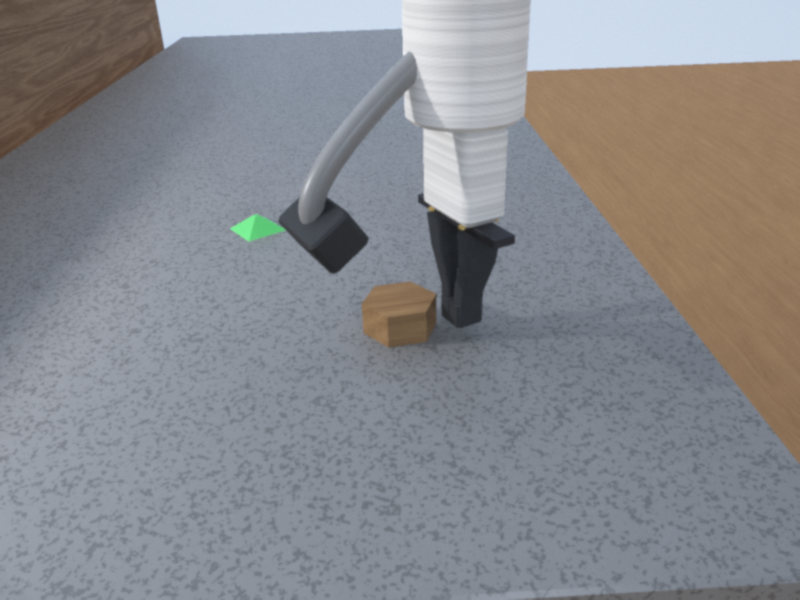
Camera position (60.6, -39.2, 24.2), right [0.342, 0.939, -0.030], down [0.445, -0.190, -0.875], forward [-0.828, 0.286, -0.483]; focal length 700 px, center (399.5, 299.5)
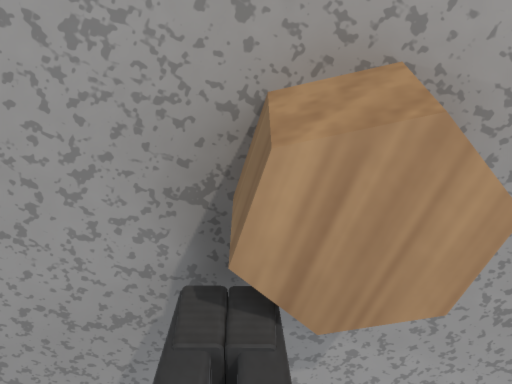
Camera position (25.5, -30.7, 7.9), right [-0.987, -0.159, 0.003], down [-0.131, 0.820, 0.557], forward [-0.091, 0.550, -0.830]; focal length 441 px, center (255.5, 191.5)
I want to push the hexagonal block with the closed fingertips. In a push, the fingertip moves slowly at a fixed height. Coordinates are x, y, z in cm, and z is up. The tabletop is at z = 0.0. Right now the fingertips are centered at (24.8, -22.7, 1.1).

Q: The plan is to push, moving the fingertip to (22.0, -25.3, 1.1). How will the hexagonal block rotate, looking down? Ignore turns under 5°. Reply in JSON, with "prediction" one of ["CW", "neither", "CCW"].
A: {"prediction": "CCW"}
